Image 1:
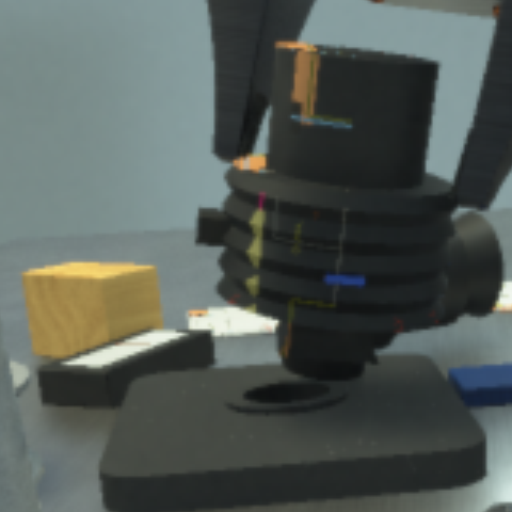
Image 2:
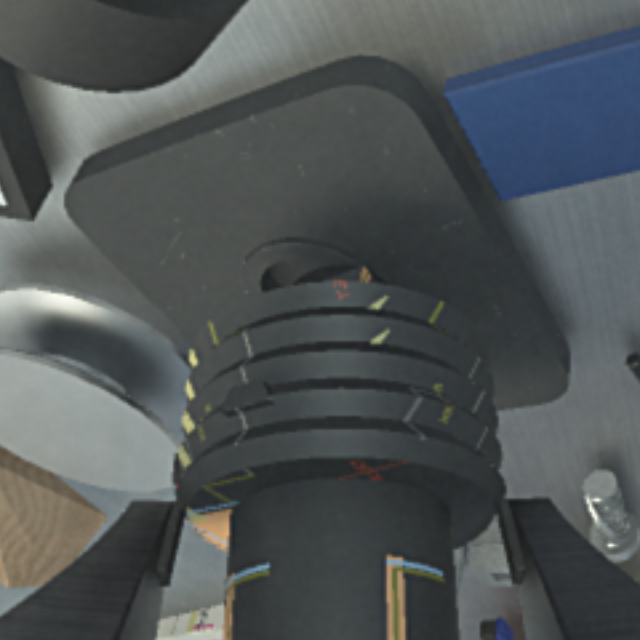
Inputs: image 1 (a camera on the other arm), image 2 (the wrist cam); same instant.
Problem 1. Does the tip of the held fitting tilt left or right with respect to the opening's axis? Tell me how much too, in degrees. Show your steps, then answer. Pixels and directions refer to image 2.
Tip at [339, 297]
50 mm back along its center line: [340, 542]
If it were straight, that would be at [279, 535]
The difference has a component of 60.6 px right
At about 6.17 px/mm, that's 60.6 / 6.17 = 9.8 mm
Its rear end leans asin(9.8 / 50) = 11° that way, so its tip points left
Answer: left, 11 degrees

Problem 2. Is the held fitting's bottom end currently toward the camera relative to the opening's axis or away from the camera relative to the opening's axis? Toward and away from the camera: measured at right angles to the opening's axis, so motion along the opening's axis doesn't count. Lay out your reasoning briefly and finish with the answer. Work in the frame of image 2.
Image 2: tip at [339, 297], opening at [310, 293]
Image 1: tip at [322, 368], opening at [286, 392]
Let g be the gap along the axis, d the offset away from image 2's camera, and s the offset to the right in image 2
s ≈ 5.8 mm
In image 2 it looks -0.8 mm out along the axis: 0.8 g + 0.59 d - 0.01 s = -0.8
In image 1 it looks 5.2 mm out along the axis: 0.97 g - 0.18 d - 0.15 s = 5.2
Solving: g = 4.8 mm, d = -7.8 mm
Answer: toward

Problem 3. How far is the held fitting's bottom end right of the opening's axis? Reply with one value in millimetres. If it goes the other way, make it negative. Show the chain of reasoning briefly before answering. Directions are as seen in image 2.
Tip at [339, 297], opening at [310, 293]
Gap along the axis ≈ 4.8 mm
Pushed straight in, it lands at [344, 278]
Its miss has a component of 28.9 px right
Scale that way ≈ 4.97 px/mm
Offset = 28.9 / 4.97 = 5.8 mm
Answer: +5.8
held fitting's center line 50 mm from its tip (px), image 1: [346, 158]
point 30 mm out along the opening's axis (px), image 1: [276, 268]
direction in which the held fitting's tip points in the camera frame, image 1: [-0.11, 0.91, 0.40]
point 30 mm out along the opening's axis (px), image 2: [275, 418]
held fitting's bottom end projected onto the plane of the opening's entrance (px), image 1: [324, 387]

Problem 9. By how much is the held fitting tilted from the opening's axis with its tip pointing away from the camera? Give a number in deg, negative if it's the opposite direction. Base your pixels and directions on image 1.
+6

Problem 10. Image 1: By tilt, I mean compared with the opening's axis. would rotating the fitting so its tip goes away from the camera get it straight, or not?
no
